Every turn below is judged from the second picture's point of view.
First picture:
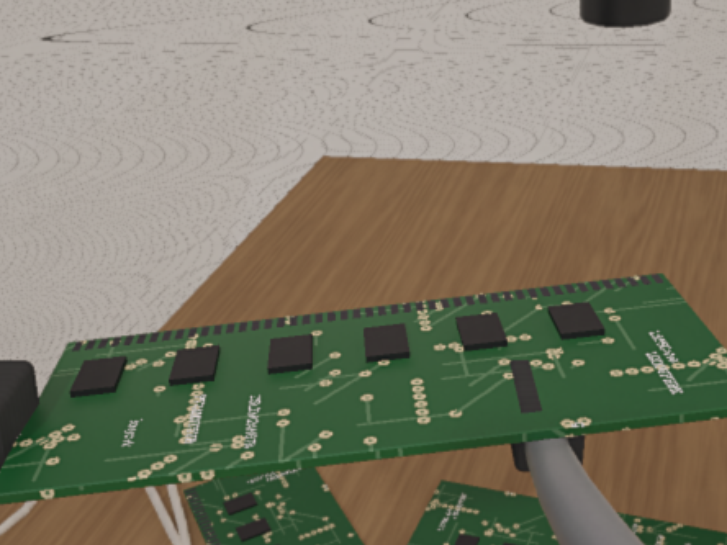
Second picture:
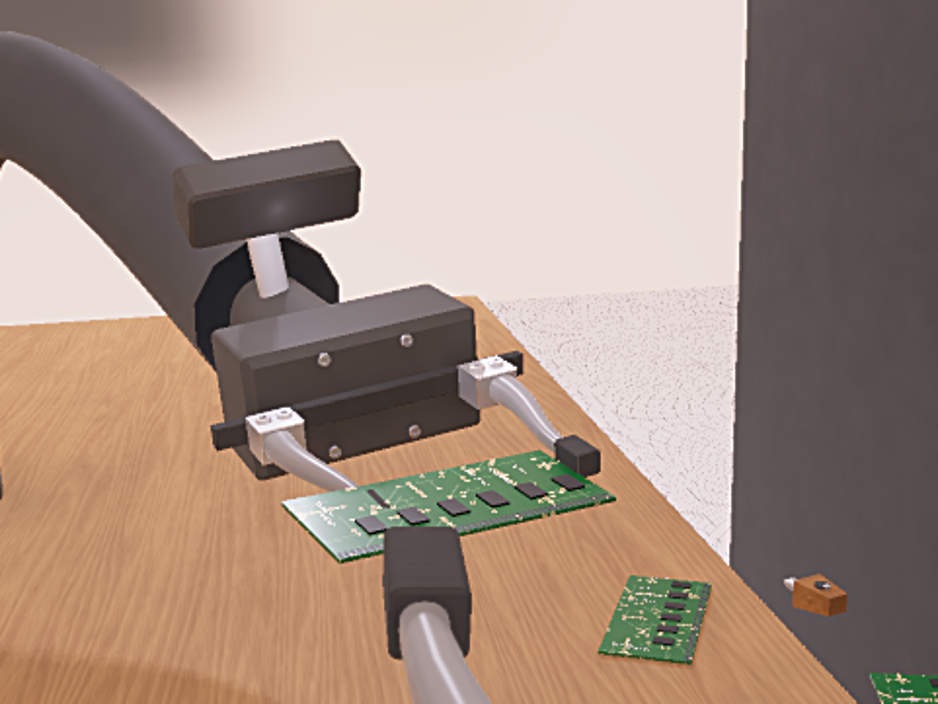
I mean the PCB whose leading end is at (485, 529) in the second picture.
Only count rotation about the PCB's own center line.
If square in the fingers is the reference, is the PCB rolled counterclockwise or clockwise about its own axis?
Clockwise
